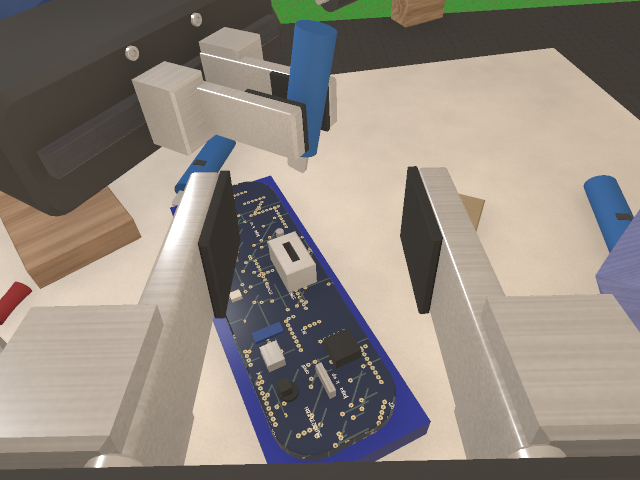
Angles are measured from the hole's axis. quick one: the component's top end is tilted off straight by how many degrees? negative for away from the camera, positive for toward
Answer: -4°
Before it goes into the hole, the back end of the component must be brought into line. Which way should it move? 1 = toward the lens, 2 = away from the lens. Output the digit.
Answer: 1
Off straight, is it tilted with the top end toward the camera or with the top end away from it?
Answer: Top away
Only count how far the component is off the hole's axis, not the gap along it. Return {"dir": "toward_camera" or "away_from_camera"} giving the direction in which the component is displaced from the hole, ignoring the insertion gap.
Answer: {"dir": "away_from_camera"}
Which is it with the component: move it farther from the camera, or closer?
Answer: Move it closer to the camera, 32 mm.
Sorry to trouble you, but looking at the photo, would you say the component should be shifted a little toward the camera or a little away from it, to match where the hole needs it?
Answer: toward
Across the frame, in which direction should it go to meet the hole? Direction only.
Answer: left
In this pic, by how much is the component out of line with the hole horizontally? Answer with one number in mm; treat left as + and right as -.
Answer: -5 mm
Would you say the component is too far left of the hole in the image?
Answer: No
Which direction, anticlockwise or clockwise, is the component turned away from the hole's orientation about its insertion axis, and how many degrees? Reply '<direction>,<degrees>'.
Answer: anticlockwise,30
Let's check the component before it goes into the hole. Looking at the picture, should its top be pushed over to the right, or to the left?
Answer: Left
